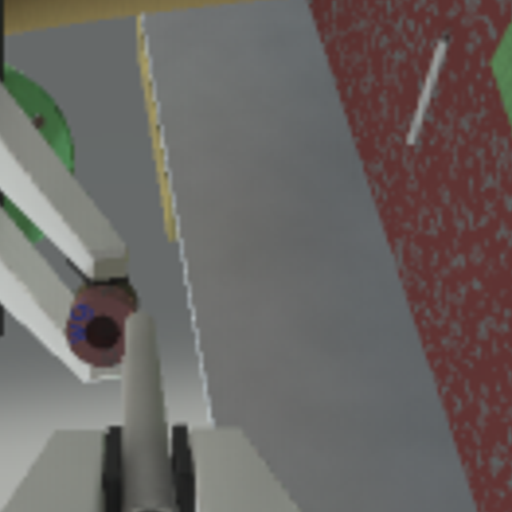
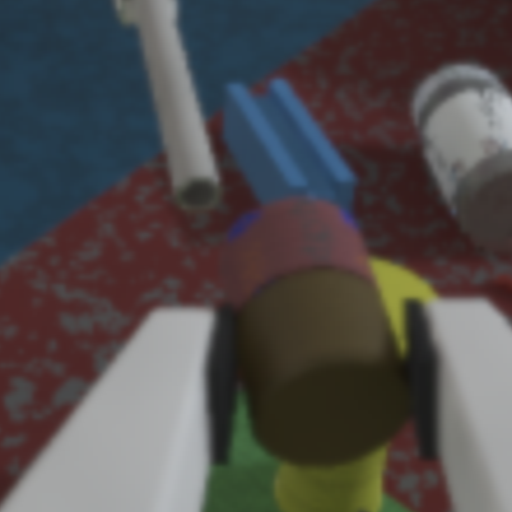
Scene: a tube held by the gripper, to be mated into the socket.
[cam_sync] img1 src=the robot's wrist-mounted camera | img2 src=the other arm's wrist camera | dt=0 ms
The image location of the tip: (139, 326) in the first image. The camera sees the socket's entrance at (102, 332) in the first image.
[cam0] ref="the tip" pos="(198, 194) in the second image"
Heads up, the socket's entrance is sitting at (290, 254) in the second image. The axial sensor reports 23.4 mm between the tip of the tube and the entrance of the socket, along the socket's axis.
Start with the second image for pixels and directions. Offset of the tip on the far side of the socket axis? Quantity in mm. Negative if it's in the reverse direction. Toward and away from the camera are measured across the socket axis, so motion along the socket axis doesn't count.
7.0
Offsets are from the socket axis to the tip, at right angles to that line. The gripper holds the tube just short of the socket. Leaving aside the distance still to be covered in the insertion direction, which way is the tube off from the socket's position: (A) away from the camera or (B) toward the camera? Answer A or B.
A
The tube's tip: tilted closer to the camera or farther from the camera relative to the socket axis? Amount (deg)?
0°
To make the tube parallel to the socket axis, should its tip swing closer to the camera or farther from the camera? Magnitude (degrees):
0°
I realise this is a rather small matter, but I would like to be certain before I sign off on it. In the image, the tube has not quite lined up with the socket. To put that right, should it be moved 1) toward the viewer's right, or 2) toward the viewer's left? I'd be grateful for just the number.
1
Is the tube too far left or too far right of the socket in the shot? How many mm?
Left, 9.5 mm
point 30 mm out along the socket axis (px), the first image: (96, 376)
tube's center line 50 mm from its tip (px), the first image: (144, 408)
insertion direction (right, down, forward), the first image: [0.02, -0.27, 0.96]
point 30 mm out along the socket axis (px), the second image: (250, 110)
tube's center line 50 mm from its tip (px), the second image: (155, 20)
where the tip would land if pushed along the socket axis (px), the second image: (221, 316)
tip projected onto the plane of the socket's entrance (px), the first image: (139, 297)
